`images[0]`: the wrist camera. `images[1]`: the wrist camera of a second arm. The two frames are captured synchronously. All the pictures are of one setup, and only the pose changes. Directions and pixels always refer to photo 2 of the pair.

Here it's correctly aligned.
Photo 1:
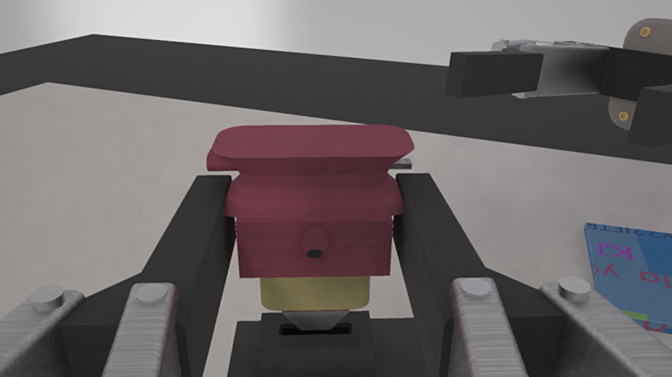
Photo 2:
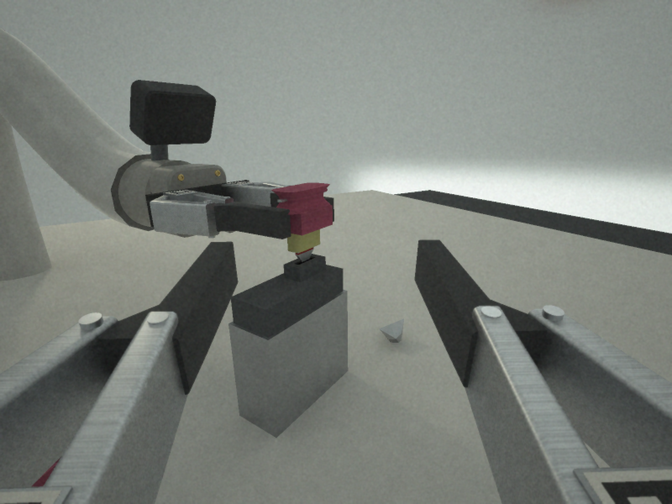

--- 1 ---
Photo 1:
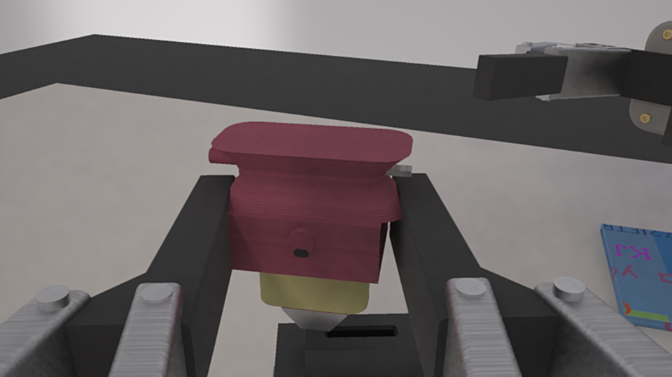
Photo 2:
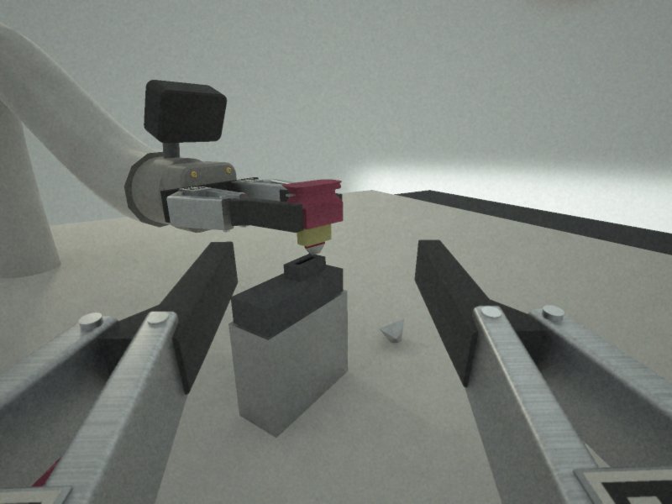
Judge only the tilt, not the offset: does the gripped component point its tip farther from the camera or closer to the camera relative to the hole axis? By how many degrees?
0°

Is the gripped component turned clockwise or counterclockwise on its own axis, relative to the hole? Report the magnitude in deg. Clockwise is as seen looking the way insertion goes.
12° clockwise

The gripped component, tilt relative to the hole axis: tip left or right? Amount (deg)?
0°
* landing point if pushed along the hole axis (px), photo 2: (315, 255)

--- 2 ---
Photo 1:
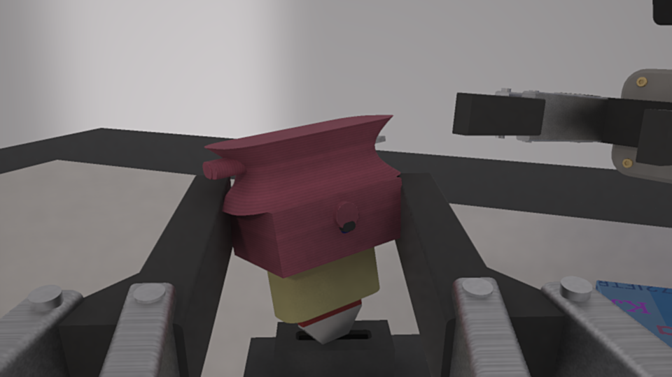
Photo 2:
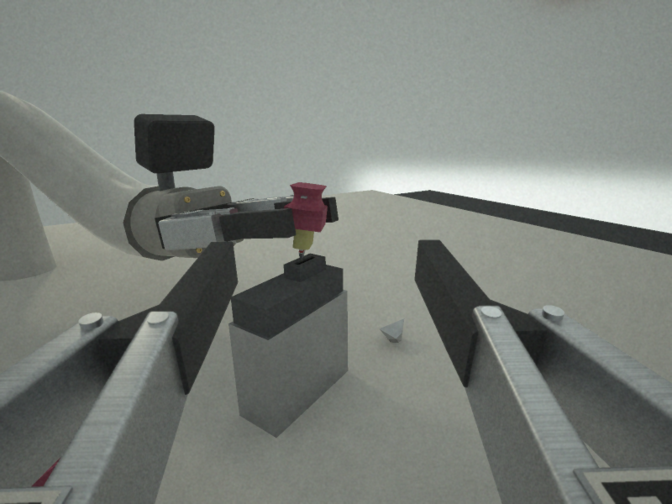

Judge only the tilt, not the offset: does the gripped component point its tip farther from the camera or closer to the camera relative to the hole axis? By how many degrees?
3° closer

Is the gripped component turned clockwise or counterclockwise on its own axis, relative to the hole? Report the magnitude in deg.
31° counterclockwise

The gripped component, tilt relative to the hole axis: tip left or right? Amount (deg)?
8° left
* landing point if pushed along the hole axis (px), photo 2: (301, 259)

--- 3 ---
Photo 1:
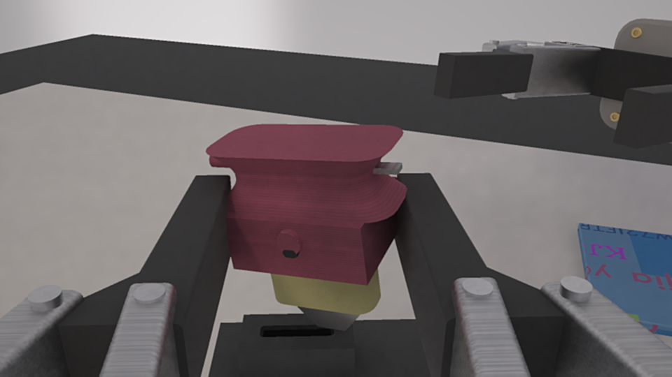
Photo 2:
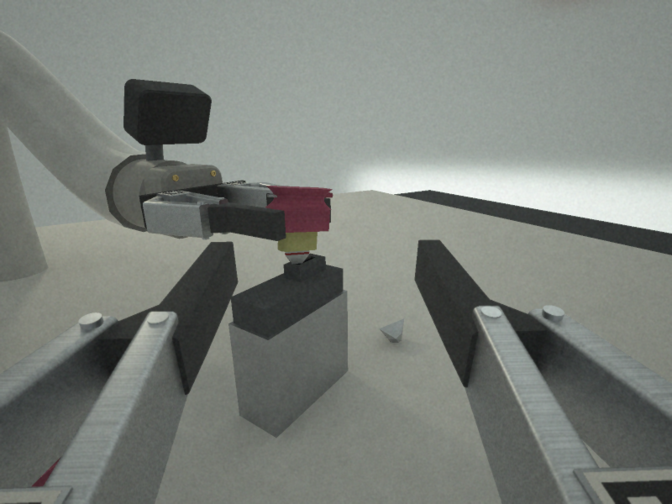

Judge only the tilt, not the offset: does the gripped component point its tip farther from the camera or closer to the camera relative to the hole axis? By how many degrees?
6° closer

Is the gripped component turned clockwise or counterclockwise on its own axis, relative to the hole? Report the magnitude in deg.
24° clockwise

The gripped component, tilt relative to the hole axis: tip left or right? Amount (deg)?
5° left
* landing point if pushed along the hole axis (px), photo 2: (296, 264)
